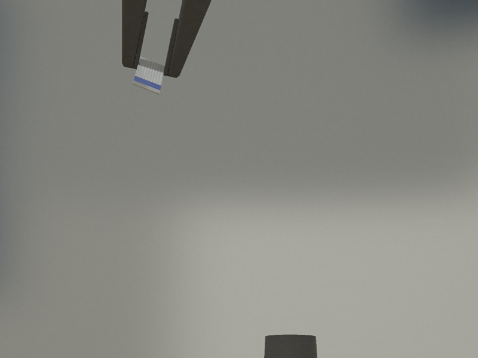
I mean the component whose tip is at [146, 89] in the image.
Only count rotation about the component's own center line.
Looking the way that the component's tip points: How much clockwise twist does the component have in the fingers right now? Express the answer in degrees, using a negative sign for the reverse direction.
-8.9

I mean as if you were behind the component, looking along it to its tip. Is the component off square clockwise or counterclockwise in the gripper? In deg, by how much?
8.9° counterclockwise

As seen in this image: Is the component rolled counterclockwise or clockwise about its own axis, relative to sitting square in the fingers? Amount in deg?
8.9° clockwise

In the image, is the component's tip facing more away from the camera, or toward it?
toward
